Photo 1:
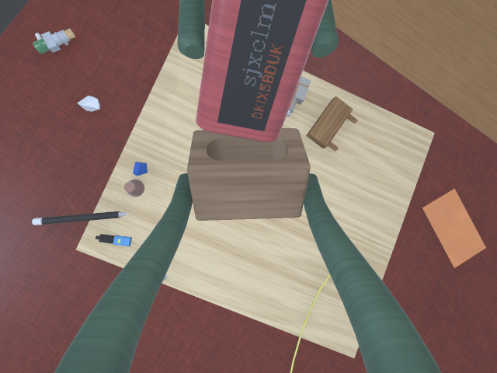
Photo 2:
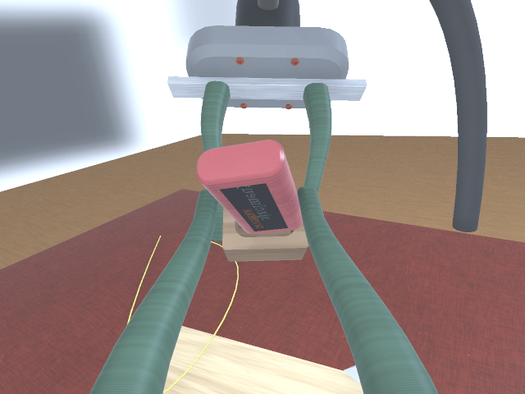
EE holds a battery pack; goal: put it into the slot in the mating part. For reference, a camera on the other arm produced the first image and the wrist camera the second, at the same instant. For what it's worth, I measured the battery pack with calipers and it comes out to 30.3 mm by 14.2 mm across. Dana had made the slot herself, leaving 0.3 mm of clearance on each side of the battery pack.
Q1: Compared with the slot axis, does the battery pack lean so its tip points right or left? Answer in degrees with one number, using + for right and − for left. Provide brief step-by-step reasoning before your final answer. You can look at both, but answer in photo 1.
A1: Tip at (237, 128)
30 mm back along its center line: (259, 42)
If it were straight, that would be at (235, 39)
The difference has a component of 23.6 px right
At about 3.38 px/mm, that's 23.6 / 3.38 = 7.0 mm
Its tail end leans asin(7.0 / 30) = 13° that way, so its tip points left
Answer: -13
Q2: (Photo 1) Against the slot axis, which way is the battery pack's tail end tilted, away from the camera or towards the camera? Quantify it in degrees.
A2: 1° away
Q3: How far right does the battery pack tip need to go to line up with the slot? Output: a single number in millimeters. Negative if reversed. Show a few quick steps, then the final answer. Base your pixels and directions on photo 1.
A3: Tip at (237, 128), slot at (247, 148)
Gap along the axis ≈ 8.0 mm
Pushed straight in, it lands at (237, 146)
Its miss has a component of 9.8 px left
Scale that way ≈ 2.63 px/mm
Offset = 9.8 / 2.63 = 3.7 mm
Answer: +3.7
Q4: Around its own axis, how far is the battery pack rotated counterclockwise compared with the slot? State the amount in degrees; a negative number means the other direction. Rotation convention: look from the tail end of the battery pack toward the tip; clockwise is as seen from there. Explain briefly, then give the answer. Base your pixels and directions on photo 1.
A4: Across its tip, its midline runs from (198, 121) to (274, 135)
Matched to the slot, that would run from (198, 121) to (274, 135)
So it's rolled about 0°
Answer: 0
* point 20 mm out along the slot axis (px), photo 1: (247, 98)
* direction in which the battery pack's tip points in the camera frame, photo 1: [-0.24, 0.73, 0.65]
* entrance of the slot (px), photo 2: (265, 223)
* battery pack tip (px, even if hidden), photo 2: (272, 219)
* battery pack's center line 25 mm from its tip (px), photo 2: (260, 198)
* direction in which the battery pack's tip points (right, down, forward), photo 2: [0.23, 0.40, 0.88]
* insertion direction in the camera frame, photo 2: [0.00, 0.42, 0.91]
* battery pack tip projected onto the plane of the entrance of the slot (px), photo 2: (272, 224)
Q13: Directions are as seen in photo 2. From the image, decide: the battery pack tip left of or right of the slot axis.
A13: right
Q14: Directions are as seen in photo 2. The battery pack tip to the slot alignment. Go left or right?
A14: left
